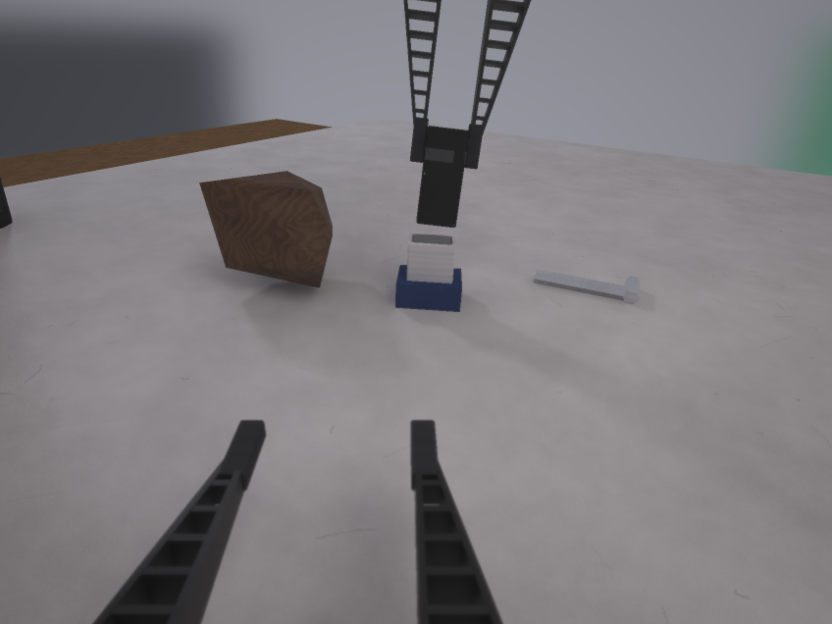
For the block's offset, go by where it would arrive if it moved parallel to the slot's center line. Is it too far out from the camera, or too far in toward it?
Too far out from the camera, 4.5 mm.
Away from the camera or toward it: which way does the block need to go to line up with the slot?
toward
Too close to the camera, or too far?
Too far.
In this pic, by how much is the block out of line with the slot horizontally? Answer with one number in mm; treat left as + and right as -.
-1.5 mm
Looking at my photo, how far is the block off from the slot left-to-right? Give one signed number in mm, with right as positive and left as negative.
+1.5 mm
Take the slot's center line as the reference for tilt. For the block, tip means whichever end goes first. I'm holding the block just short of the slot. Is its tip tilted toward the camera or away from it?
Toward the camera.
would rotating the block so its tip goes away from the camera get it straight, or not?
yes
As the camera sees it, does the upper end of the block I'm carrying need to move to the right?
No
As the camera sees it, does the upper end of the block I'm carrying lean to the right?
Yes
